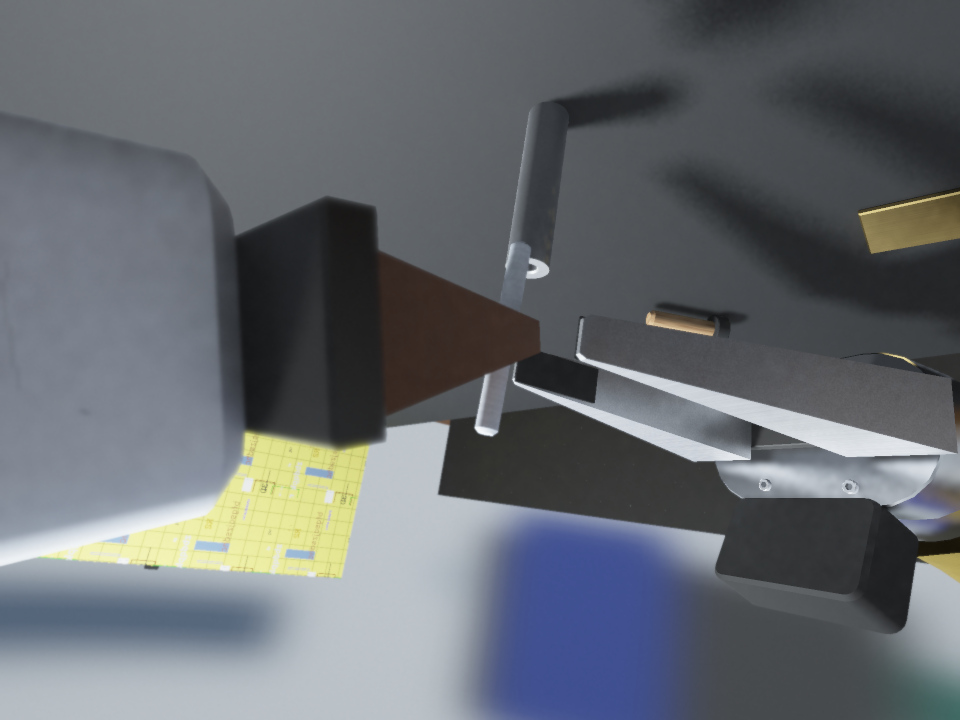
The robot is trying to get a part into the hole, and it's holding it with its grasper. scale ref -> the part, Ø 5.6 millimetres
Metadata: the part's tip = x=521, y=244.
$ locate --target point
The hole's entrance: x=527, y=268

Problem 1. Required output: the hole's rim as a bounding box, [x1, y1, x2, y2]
[517, 263, 536, 272]
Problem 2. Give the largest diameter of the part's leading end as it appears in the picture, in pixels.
14 px
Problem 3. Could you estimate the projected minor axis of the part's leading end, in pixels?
7 px
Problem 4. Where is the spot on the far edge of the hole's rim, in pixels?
x=526, y=272
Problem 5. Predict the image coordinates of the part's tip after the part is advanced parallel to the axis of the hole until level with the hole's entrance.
x=523, y=233
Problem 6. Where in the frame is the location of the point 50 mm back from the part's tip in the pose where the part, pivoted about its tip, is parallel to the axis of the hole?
x=494, y=429
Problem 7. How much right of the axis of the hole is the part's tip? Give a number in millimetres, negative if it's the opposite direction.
-2.6
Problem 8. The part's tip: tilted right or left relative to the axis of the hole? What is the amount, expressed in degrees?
Right, 2 deg
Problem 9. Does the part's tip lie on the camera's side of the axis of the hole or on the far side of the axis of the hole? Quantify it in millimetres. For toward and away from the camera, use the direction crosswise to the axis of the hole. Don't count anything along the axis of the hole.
Camera's side, 19.7 mm
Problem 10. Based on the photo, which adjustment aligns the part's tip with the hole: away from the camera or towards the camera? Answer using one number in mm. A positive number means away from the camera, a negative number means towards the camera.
19.7
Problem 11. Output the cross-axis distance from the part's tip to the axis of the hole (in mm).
19.9 mm
